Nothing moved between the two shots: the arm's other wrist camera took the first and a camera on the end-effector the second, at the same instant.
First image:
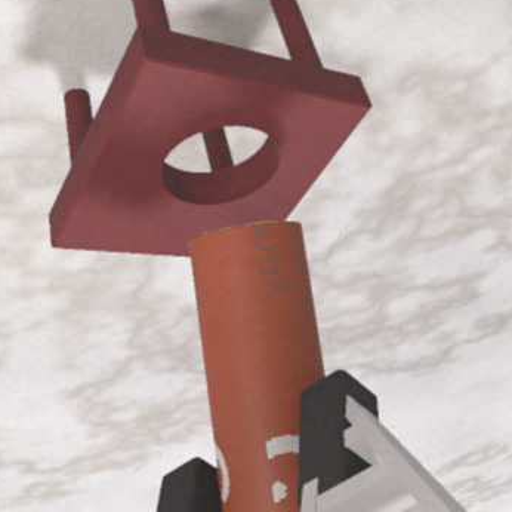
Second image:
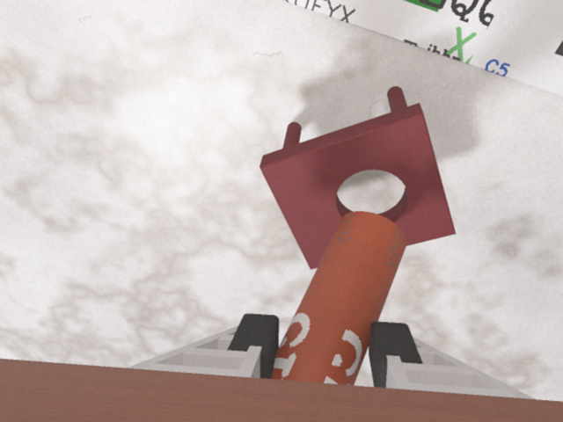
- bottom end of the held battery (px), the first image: [245, 230]
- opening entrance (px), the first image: [221, 167]
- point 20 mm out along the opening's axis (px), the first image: [247, 266]
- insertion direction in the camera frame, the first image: [-0.29, -0.75, 0.60]
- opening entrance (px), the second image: [371, 200]
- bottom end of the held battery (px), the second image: [373, 233]
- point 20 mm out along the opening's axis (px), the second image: [376, 244]
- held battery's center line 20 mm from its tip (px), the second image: [345, 296]
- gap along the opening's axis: 12 mm
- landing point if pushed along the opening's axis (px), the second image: [370, 207]
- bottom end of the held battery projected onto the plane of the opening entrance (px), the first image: [230, 172]
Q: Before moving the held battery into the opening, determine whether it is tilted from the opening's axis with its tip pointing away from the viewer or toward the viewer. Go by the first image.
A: toward
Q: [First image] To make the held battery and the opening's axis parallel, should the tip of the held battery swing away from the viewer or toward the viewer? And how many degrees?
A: 27° away
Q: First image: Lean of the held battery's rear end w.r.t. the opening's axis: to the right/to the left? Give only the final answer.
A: left
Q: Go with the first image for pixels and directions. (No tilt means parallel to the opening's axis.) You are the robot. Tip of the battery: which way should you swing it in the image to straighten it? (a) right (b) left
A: b
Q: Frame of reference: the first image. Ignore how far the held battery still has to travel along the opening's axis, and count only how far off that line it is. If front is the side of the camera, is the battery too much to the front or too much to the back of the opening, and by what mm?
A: Too much to the back, 2 mm.
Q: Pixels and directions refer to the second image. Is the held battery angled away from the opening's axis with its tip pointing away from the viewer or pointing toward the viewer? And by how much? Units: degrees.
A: 16° toward
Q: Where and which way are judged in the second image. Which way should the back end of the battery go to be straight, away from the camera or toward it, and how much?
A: Toward the camera, 16 degrees.
